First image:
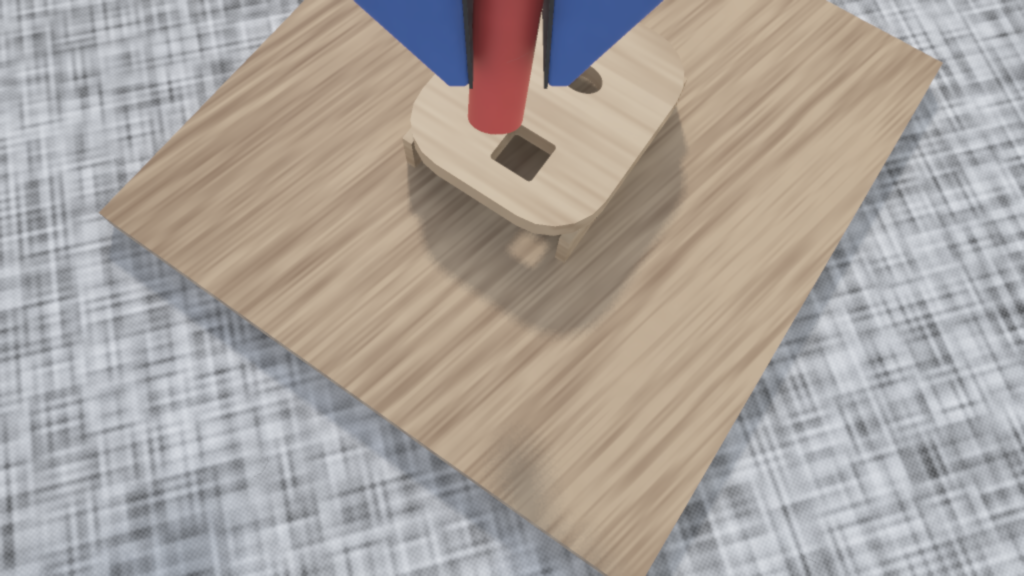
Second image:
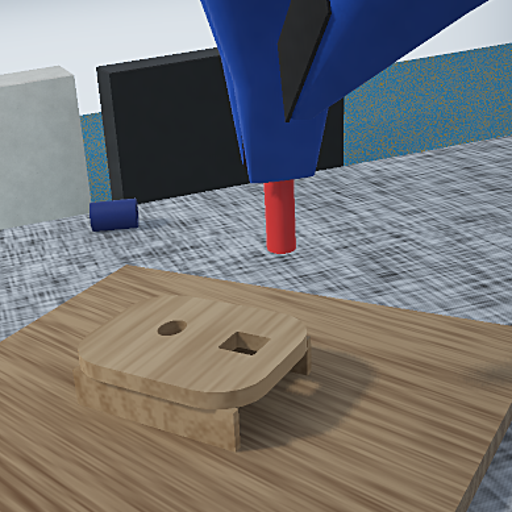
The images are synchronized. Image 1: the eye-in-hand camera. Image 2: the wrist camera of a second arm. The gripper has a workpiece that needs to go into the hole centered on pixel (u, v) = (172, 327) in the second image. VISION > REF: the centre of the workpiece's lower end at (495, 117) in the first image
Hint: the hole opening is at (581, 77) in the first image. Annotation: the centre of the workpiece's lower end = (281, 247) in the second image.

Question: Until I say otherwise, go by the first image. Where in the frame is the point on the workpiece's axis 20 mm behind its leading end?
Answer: (502, 57)

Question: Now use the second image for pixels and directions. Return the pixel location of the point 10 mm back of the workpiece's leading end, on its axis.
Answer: (280, 214)

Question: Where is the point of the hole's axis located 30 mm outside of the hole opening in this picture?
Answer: (164, 244)

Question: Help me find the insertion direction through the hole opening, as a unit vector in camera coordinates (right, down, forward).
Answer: [0.13, 0.90, 0.42]

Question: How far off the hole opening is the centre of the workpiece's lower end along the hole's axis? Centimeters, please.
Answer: 3.40 cm

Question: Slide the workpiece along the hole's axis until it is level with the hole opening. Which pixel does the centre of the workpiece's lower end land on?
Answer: (284, 351)

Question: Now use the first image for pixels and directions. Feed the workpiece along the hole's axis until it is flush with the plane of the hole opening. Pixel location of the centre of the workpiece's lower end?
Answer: (493, 191)

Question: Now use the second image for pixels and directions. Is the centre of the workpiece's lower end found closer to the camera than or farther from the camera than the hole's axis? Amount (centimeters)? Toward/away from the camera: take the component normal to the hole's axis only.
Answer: 2.10 cm closer

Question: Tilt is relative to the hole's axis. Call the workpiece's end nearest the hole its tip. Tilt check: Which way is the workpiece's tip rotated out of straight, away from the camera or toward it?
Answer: The tip is rotated 3° toward the camera.

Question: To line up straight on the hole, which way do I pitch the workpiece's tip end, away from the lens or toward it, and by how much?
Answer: Away from the lens, 3°

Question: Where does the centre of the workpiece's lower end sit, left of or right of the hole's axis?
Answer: Right

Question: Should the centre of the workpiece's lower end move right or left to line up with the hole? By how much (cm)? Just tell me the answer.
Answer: 3.51 cm left

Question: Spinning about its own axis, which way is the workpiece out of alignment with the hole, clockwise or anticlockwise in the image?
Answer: It's out anticlockwise.

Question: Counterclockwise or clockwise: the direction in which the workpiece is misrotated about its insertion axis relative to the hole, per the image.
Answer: counterclockwise

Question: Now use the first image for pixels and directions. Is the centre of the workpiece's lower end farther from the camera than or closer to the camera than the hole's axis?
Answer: Closer

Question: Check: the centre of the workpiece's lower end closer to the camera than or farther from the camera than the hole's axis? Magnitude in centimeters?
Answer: 3.65 cm closer
